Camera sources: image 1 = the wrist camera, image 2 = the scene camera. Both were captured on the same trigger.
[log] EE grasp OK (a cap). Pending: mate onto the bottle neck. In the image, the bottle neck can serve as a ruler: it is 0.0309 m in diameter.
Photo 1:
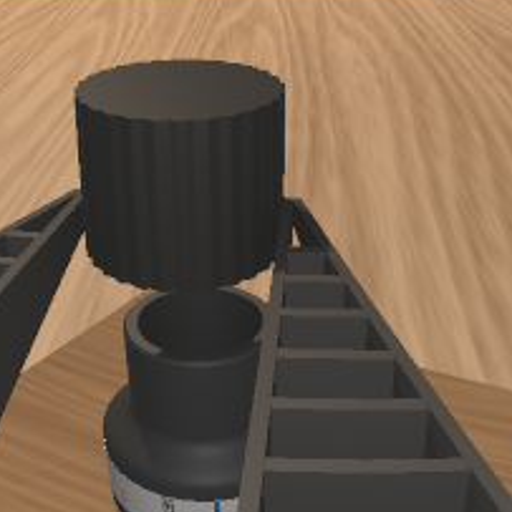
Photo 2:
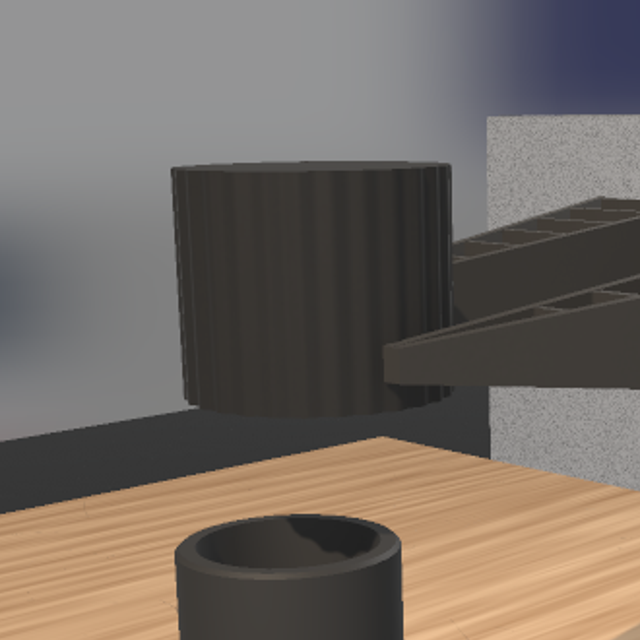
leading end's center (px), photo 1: x=184, y=242
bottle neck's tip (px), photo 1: x=200, y=320
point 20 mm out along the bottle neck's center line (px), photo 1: x=196, y=231
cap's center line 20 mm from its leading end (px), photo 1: x=180, y=141
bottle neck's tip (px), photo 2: x=288, y=541
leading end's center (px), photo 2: x=320, y=392
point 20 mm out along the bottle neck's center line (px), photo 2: x=282, y=398
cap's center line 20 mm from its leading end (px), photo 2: x=315, y=244
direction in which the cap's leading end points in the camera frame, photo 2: [0.01, 0.97, 0.23]
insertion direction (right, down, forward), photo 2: [0.01, 0.97, 0.23]
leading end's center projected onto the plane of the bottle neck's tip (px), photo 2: x=326, y=536
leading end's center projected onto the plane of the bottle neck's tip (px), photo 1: x=189, y=334

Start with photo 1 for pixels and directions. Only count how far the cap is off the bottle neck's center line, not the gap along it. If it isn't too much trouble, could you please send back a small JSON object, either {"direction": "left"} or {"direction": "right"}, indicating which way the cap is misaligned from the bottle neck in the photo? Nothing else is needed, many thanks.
{"direction": "left"}

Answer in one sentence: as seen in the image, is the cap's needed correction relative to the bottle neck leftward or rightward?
Its needed correction is rightward.

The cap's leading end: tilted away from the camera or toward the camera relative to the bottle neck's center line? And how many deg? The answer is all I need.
0 degrees

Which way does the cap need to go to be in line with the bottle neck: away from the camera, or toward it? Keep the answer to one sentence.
It needs to go away from the camera.

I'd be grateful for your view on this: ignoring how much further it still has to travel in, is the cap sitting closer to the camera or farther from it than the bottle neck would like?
closer

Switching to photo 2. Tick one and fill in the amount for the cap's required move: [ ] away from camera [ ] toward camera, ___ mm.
Toward camera, 2.0 mm
